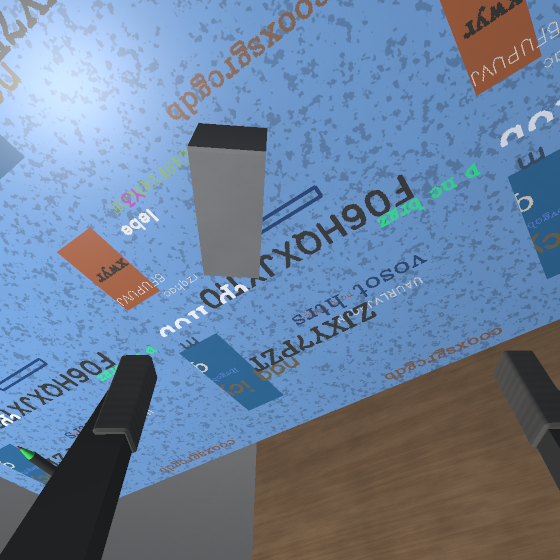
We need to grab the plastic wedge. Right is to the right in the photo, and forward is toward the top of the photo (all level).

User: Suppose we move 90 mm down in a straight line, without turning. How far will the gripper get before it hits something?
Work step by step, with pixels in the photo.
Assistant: Path of the gripper's tip: [326, 364] to [304, 188]
Height above the table: 147 mm to 57 mm
Nothing is in the way.
Answer: All the way
